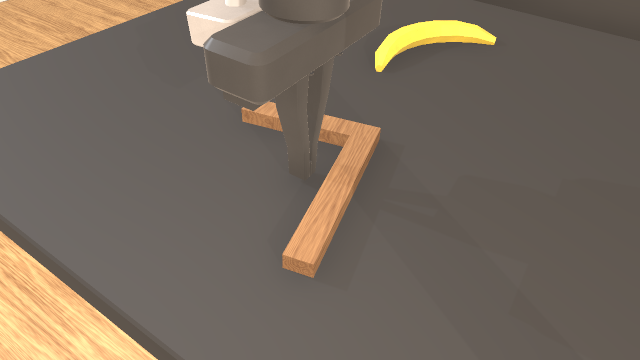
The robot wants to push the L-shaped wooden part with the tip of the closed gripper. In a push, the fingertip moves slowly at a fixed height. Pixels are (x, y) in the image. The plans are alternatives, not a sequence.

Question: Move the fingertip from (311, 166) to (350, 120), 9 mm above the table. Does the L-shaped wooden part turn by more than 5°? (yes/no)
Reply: no

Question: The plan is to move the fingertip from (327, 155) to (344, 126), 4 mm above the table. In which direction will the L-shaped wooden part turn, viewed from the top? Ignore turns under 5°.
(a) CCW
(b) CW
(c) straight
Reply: c

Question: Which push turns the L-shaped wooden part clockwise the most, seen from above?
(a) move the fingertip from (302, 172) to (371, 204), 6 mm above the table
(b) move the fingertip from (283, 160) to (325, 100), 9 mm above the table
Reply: (b)
